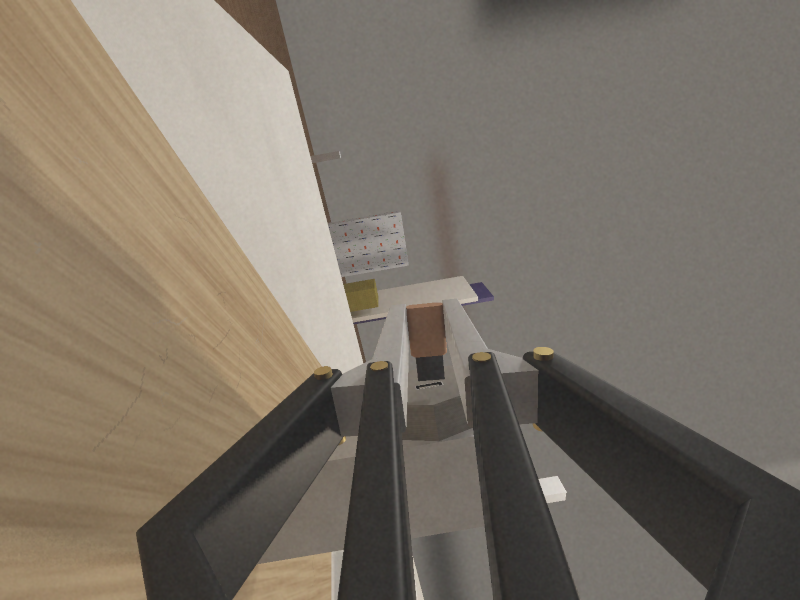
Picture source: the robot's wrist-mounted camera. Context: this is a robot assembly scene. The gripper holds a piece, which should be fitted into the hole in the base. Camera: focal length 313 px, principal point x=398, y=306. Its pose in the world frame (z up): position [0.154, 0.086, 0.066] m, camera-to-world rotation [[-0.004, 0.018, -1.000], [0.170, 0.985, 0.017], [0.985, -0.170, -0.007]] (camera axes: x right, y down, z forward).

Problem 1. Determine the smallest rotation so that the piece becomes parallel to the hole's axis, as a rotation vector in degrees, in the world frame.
[3, 0, -7]
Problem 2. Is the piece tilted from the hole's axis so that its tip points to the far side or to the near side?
far side
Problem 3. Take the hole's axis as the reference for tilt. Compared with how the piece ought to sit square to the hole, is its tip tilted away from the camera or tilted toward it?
Away from the camera
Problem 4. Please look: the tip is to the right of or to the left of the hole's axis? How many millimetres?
right, 1.6 mm
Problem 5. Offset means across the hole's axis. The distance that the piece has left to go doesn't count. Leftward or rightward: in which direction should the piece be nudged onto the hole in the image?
Leftward
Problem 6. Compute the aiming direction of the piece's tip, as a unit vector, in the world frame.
[-0.17, 0.98, -0.06]
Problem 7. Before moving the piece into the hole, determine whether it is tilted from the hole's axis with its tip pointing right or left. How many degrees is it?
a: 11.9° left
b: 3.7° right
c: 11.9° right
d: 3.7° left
d
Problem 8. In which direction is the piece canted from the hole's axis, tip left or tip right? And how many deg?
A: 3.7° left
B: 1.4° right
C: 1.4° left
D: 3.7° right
A
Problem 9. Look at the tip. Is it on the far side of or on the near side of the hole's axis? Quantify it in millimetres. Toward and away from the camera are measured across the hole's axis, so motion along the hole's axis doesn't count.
near side, 8.6 mm
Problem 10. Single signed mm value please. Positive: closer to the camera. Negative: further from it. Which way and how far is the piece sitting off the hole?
8.6
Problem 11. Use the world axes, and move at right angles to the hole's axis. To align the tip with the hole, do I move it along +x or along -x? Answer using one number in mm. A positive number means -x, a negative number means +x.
8.7
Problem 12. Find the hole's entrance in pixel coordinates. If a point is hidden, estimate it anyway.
x=428, y=385
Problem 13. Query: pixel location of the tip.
x=431, y=378
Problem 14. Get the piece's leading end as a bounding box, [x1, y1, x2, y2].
[418, 375, 444, 381]
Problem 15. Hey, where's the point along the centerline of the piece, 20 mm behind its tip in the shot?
x=427, y=336
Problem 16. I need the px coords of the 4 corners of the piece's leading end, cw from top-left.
x=418, y=377, x=444, y=375, x=444, y=379, x=418, y=381
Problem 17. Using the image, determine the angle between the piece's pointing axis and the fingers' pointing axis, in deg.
96.6°
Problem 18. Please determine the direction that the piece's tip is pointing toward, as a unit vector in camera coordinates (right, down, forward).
[0.11, 0.98, 0.19]
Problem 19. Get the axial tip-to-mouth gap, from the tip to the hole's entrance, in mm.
6.0 mm
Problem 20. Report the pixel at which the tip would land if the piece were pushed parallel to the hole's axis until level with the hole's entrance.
x=433, y=391
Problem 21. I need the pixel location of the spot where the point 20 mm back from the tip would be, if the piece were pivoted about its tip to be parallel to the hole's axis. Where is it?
x=424, y=335
